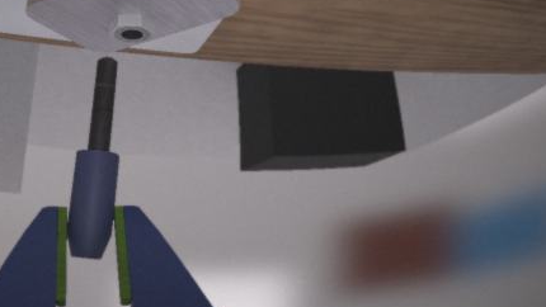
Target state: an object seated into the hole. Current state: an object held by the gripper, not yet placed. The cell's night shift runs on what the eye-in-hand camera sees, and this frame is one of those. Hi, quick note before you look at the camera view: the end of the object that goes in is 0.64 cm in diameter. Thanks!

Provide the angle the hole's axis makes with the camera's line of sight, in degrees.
64°
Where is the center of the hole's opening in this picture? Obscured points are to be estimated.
[132, 34]
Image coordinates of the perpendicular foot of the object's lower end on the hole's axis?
[131, 58]
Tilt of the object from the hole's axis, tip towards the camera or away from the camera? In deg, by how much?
Away, 1°
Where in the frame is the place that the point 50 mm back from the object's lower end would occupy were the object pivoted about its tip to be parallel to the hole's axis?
[96, 224]
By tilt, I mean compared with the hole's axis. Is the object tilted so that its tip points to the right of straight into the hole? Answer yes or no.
yes
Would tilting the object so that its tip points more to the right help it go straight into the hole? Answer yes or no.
no
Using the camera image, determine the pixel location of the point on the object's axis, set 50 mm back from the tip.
[90, 223]
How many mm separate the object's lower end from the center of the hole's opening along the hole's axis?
8.1 mm
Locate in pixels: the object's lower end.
[107, 59]
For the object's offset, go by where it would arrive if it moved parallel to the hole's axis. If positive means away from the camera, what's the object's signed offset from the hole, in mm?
+1.7 mm
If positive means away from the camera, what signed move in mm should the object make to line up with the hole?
-1.7 mm
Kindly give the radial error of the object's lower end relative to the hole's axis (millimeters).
7.4 mm
